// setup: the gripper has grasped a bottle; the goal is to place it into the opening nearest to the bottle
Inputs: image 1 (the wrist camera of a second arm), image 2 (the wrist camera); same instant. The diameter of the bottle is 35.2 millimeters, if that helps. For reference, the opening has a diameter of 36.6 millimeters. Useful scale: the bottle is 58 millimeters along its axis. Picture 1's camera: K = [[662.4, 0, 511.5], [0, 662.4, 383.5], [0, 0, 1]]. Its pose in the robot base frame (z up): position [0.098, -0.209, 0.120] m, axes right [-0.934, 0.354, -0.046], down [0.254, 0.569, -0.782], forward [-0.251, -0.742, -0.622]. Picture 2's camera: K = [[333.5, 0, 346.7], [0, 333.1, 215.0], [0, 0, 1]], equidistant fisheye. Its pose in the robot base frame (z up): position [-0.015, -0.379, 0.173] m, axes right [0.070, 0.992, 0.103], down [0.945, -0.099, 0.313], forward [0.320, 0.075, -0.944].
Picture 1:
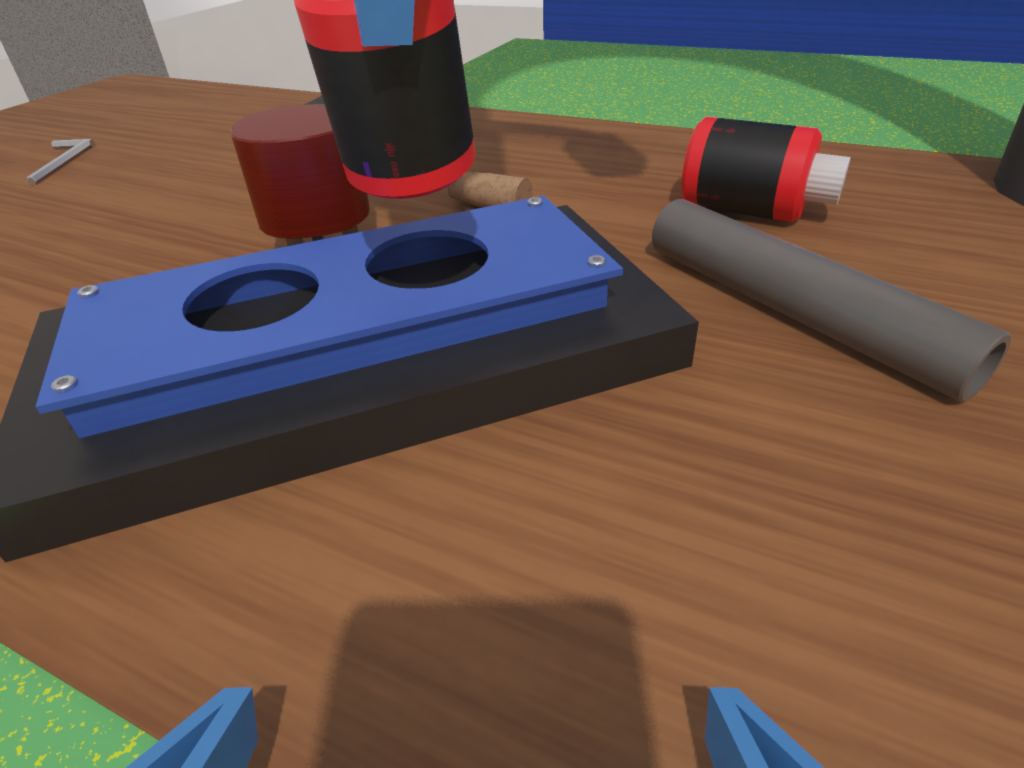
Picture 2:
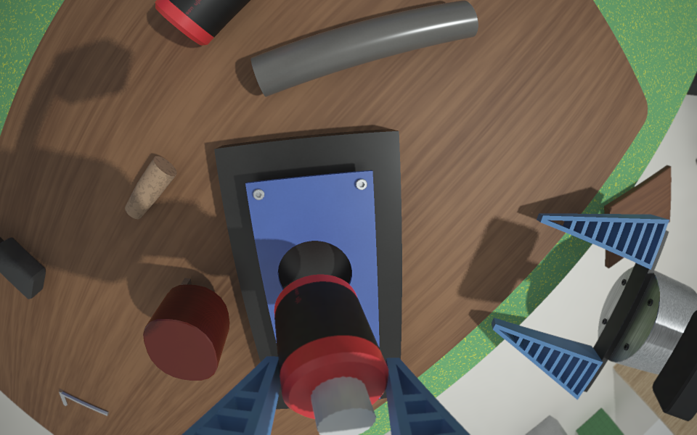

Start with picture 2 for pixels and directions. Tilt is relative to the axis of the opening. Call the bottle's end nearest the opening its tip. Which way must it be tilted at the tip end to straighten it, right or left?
right
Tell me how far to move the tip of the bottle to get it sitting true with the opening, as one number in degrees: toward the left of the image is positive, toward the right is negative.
-7°
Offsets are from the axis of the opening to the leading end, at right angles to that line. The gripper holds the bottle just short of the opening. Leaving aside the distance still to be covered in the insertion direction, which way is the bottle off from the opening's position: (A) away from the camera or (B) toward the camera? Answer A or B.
A
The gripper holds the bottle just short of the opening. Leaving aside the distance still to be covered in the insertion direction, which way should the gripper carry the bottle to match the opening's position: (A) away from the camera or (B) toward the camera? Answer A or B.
B
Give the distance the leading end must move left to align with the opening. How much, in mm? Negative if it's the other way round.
-0.1
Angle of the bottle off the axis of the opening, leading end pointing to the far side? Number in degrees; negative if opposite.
-5
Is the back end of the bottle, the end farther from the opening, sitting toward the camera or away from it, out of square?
Away from it
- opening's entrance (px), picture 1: (427, 257)
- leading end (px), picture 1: (412, 167)
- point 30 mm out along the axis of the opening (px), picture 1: (413, 156)
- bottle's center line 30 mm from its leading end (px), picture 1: (386, 52)
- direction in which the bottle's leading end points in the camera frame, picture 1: [0.09, 0.68, 0.73]
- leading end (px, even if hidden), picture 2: (316, 306)
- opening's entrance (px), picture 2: (315, 275)
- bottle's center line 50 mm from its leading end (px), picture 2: (341, 403)
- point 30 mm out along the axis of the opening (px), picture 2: (316, 309)
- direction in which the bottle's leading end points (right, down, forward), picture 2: [-0.22, -0.39, 0.89]
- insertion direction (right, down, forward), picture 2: [-0.10, -0.31, 0.94]
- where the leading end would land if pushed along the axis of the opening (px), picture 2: (314, 276)
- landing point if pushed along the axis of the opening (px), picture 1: (424, 257)
